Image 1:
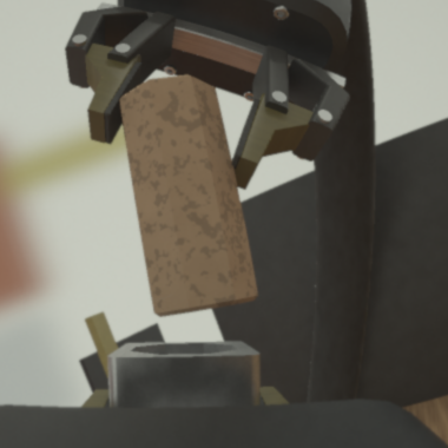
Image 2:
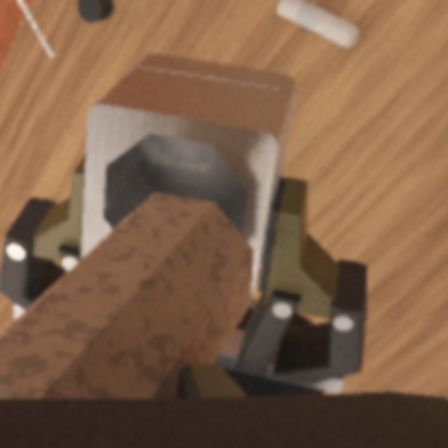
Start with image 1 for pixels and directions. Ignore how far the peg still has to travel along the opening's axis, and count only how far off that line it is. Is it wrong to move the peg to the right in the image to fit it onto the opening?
Yes
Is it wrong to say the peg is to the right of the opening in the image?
No
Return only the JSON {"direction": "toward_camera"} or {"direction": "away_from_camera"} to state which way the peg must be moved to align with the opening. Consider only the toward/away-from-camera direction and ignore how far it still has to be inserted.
{"direction": "away_from_camera"}
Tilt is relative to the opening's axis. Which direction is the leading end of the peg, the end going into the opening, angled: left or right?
right
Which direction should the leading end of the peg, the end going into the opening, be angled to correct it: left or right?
left
